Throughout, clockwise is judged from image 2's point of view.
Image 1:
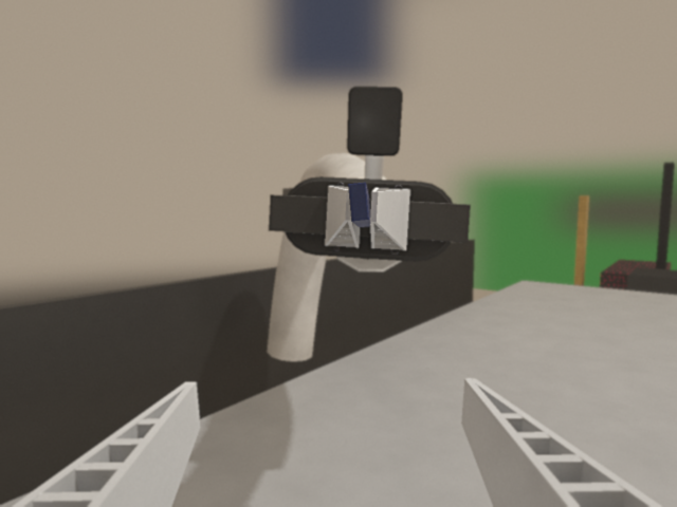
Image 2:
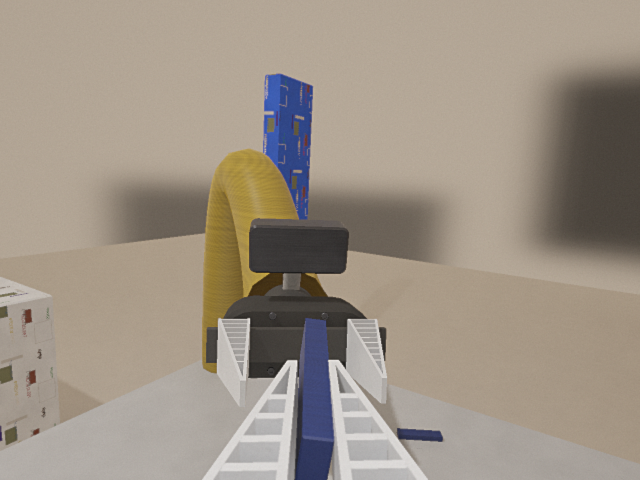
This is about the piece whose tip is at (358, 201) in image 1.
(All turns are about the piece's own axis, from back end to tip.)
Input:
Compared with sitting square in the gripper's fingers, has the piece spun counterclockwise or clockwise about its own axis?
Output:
clockwise
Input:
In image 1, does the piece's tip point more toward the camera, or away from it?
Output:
toward
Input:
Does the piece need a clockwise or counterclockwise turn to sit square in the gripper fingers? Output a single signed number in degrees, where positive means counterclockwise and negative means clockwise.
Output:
8.7
